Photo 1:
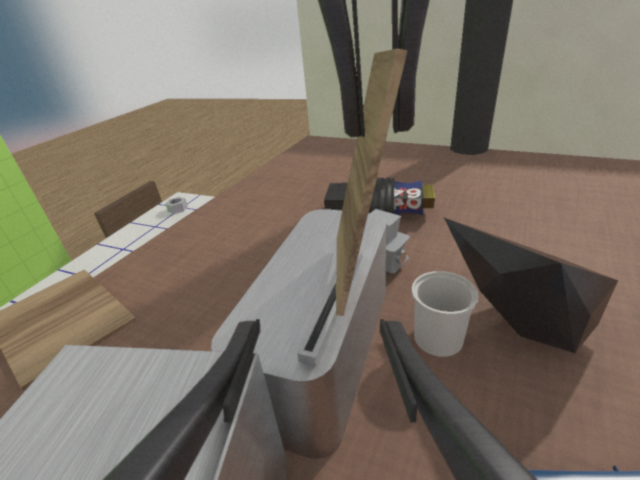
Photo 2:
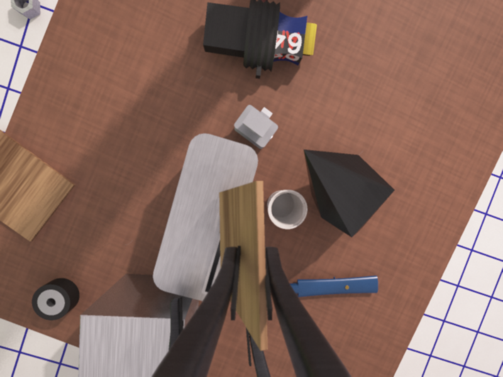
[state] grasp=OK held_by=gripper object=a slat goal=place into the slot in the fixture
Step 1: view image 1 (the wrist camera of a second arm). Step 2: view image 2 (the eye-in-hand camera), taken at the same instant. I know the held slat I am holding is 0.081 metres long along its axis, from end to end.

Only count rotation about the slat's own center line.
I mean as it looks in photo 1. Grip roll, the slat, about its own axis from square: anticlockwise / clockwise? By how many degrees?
1.5 degrees anticlockwise

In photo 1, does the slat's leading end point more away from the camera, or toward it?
away

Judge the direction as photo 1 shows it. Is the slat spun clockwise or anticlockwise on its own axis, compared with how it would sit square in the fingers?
anticlockwise
